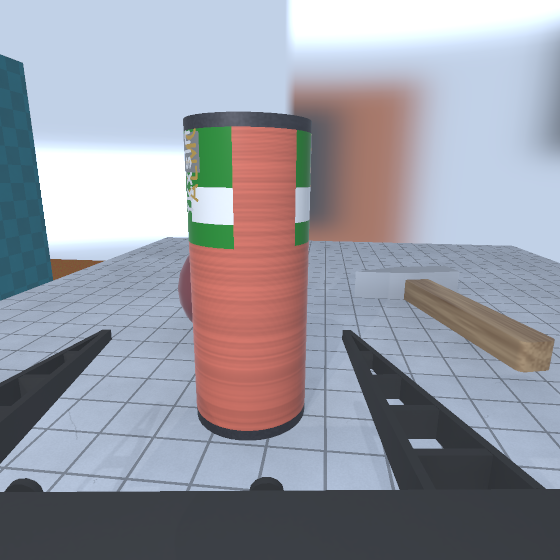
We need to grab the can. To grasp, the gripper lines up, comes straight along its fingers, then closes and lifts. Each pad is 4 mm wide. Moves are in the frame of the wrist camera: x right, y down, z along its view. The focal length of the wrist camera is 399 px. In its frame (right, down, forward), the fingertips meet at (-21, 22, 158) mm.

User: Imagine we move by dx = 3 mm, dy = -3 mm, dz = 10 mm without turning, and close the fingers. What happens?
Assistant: It slips out as the fingers close.

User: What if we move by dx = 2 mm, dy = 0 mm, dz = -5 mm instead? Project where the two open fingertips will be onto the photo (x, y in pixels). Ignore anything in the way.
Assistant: (111, 336) and (349, 336)

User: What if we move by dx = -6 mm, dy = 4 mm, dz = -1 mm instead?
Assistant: (95, 343) and (327, 344)
